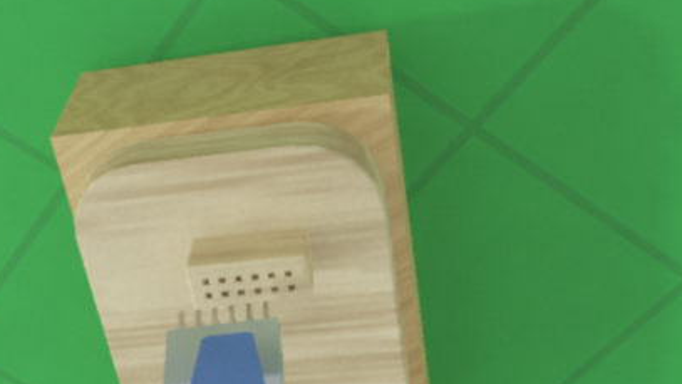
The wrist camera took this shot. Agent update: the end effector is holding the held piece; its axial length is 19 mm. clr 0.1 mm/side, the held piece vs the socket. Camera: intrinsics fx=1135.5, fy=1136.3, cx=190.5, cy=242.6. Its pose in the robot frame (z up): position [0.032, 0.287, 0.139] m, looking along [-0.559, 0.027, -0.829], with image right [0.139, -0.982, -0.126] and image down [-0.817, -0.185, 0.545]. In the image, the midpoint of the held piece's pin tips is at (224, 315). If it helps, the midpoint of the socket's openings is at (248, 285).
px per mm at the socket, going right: 6.6
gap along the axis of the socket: 3.5 mm
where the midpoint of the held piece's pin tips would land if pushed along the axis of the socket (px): (227, 301)

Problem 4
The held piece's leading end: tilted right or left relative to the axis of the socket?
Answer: left

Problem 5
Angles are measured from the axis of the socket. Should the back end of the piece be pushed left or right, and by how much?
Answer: Left, 6°

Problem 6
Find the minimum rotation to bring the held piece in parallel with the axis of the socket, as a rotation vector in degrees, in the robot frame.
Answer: [-6, -2, 0]

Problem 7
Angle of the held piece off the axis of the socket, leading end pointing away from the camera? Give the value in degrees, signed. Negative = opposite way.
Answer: 2

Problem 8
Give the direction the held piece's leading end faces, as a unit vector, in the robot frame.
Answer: [-0.03, 0.10, -0.99]

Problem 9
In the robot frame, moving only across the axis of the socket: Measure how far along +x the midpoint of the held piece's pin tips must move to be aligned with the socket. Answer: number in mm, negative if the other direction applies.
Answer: 3.7

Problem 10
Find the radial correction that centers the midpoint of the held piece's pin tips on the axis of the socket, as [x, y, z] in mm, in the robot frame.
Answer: [3.7, -2.7, 0.0]

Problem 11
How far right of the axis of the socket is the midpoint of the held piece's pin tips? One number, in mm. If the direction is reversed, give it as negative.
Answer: -2.8

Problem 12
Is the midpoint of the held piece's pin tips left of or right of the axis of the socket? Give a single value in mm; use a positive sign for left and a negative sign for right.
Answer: 2.8

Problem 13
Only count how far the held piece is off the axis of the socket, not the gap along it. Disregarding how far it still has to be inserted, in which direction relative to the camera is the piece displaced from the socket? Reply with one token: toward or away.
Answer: away

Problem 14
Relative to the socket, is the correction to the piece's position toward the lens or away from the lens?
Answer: Toward the lens

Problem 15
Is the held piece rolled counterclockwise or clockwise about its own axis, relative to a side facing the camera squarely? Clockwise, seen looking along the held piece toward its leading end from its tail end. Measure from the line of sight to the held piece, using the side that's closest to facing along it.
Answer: counterclockwise
